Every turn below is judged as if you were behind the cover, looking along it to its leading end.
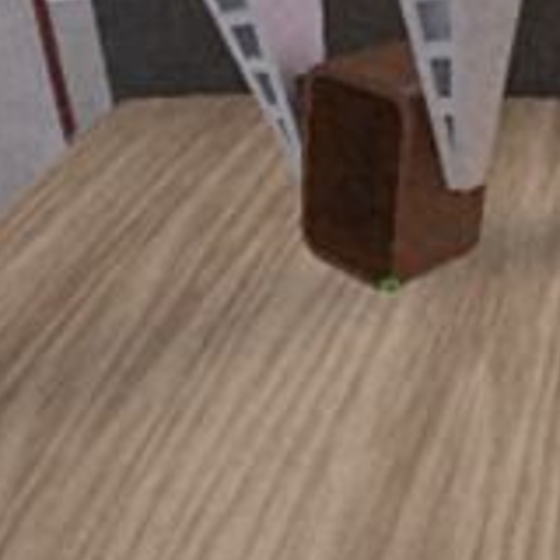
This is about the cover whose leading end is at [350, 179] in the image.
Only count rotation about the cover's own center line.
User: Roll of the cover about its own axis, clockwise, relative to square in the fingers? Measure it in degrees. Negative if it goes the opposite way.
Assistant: -17
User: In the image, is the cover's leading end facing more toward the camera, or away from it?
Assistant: Toward
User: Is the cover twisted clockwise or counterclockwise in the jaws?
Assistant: Counterclockwise
